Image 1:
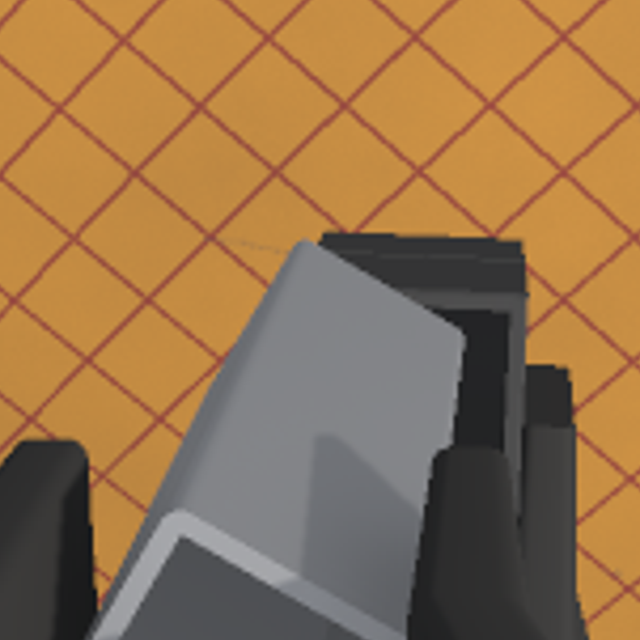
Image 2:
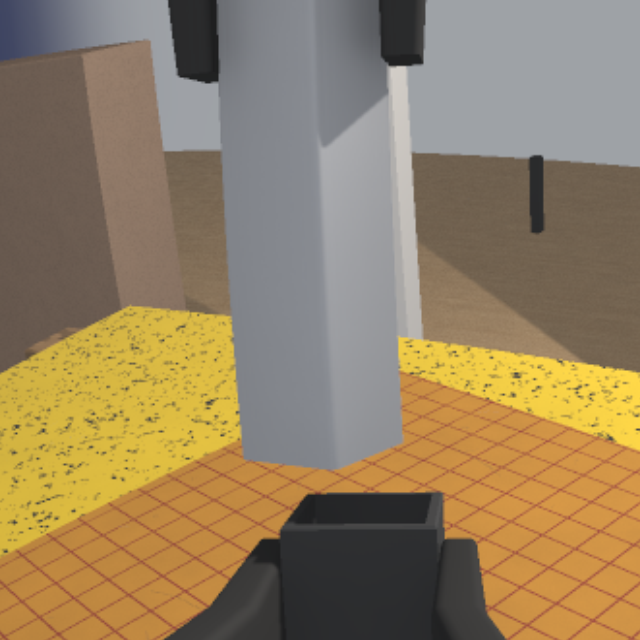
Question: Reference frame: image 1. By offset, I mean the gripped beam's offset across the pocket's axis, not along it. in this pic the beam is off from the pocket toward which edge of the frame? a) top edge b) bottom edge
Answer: a
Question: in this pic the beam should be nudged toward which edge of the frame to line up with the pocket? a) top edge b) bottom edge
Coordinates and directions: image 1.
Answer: b
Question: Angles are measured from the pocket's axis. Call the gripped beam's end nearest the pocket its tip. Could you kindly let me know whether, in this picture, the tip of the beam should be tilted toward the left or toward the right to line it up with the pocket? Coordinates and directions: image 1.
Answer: The tip should be tilted toward the left.
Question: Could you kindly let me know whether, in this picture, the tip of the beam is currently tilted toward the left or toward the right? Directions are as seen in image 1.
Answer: The tip is tilted toward the right.
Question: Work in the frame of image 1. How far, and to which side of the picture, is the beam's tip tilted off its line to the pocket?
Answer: 1.6° to the right
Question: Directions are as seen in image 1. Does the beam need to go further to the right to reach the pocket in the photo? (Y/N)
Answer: Y
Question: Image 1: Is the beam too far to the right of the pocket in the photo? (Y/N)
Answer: N
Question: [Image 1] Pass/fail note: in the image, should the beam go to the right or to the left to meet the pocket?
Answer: To the right
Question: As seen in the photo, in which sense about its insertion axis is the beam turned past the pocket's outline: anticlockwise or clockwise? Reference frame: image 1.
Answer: clockwise
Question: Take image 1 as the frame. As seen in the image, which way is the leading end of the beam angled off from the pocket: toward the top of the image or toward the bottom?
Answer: top
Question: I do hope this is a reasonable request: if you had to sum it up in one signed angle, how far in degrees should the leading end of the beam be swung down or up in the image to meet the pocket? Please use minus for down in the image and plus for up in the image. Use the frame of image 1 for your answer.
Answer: -3.7°
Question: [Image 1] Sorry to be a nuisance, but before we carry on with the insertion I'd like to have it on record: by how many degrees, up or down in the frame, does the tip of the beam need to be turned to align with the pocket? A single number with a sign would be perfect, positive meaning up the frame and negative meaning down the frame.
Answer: -3.7°
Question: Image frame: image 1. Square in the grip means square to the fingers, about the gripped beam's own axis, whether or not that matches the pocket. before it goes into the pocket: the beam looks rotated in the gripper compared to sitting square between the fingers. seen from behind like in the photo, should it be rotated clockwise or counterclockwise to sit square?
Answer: counterclockwise
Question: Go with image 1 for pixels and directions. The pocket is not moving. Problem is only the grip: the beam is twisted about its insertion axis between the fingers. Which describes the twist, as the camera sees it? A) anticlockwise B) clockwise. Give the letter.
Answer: B
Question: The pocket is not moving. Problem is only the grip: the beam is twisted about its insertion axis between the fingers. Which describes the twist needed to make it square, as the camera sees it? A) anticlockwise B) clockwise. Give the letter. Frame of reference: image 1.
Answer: A
